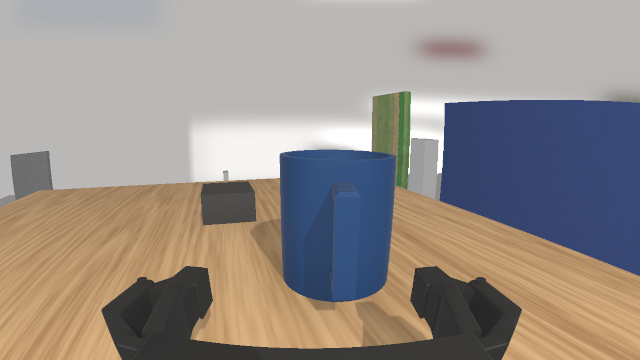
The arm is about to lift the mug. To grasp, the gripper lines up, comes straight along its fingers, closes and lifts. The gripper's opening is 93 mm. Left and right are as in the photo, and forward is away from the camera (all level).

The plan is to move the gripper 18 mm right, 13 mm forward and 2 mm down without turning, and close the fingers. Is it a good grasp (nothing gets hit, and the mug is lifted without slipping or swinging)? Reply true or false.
false

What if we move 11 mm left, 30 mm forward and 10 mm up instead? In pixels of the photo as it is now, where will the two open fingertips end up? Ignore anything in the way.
[207, 239] and [379, 241]

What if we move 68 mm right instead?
[359, 290] and [525, 271]

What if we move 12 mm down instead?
[214, 305] and [409, 305]

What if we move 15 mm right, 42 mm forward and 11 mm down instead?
[260, 267] and [413, 264]
